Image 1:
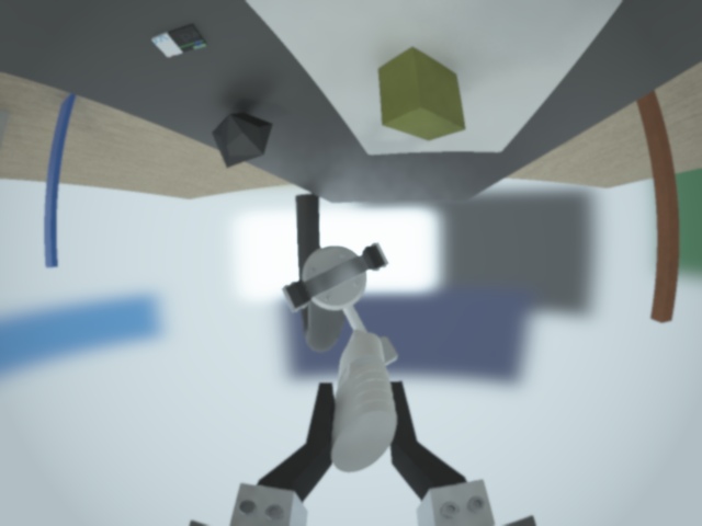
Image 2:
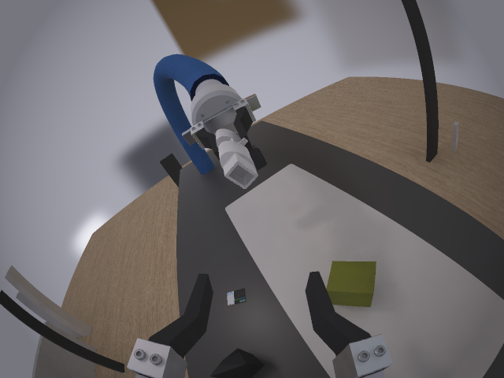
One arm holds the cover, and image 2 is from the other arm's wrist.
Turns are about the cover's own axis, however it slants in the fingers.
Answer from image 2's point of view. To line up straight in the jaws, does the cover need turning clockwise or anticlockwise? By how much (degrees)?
Clockwise, 23.1°

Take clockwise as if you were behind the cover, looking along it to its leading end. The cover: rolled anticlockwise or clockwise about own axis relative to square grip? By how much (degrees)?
Clockwise, 23.1°

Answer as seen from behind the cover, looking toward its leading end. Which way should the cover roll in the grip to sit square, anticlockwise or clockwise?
Anticlockwise
